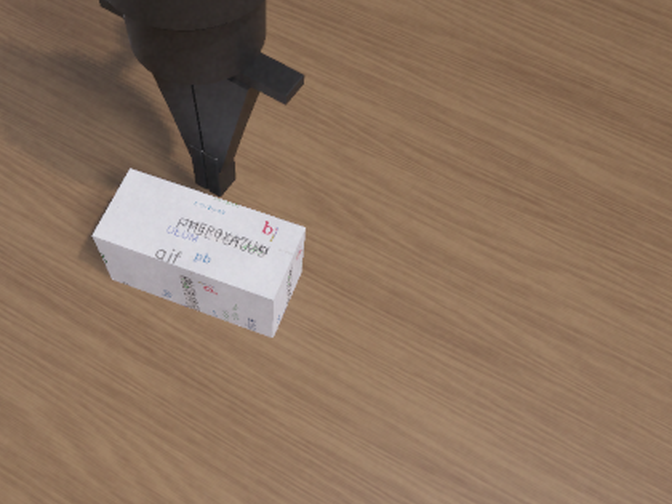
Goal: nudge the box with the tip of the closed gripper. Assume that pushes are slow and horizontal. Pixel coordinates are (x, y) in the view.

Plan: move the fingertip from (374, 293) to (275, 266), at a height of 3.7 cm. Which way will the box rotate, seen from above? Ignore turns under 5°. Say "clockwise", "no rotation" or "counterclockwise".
no rotation
